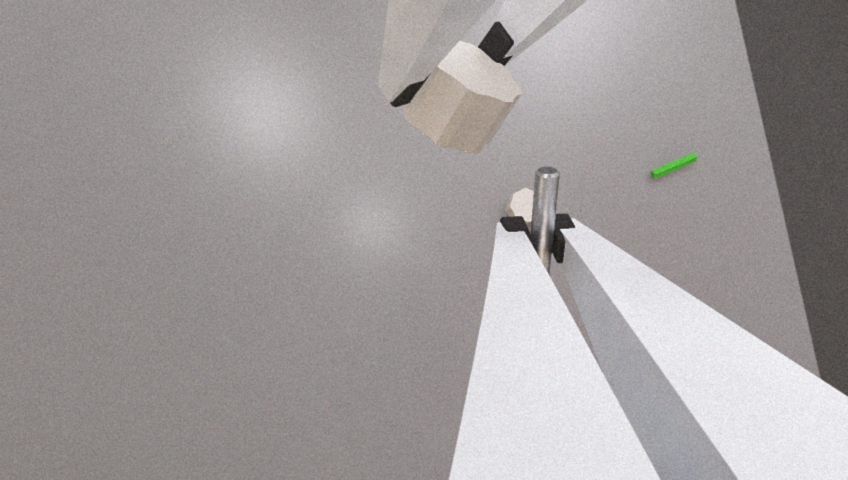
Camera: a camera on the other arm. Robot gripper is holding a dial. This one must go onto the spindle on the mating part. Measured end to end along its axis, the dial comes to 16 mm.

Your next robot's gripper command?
Tilt the dial's back end 29 degrees left and 8 degrees farther from the camera, pivoting on its leading end. Move the dial 26.6 mm right and 11.3 mm closer to the camera. Then guide it straight on.
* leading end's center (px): [443, 119]
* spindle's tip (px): [547, 170]
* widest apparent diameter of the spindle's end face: 19 px
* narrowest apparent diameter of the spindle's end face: 8 px
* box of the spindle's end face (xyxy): [537, 166, 557, 174]
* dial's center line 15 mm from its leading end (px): [471, 70]
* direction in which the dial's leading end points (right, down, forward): [-0.43, 0.66, 0.62]
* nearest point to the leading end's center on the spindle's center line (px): [550, 135]
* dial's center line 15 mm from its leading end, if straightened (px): [442, 60]
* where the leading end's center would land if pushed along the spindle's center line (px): [444, 152]
